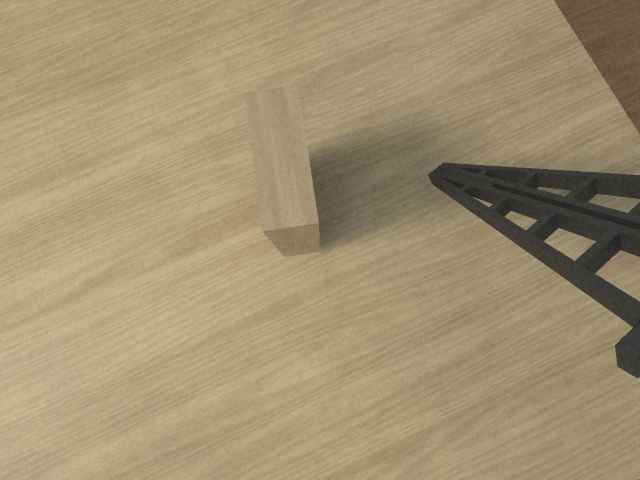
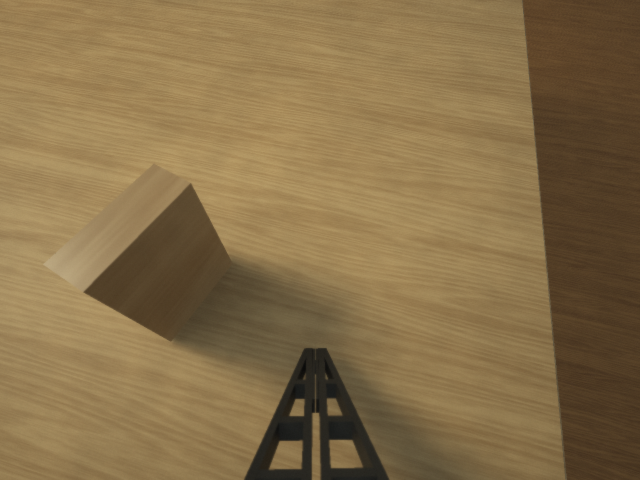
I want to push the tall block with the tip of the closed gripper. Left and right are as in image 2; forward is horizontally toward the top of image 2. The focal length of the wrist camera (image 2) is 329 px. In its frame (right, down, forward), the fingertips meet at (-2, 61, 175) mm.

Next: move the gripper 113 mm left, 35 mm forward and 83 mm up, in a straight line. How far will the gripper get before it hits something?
About 86 mm
